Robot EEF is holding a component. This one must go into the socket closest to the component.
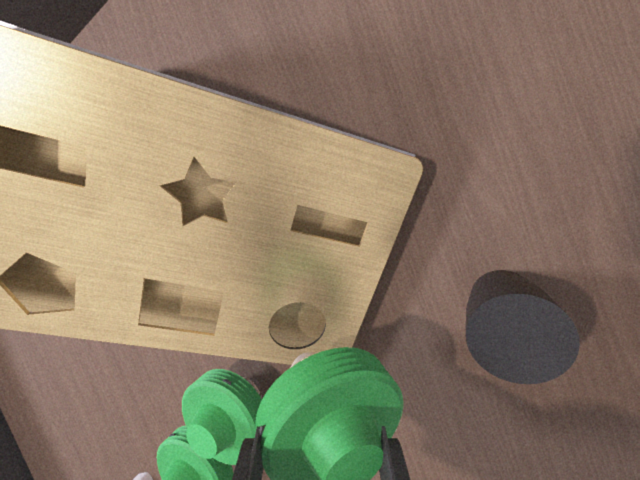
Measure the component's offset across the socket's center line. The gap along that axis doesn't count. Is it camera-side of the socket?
No.
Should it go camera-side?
Yes.
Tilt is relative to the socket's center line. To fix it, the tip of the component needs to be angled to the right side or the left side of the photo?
It needs to be angled to the right side.
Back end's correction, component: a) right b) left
b
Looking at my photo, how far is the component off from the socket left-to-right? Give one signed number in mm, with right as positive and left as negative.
+2 mm
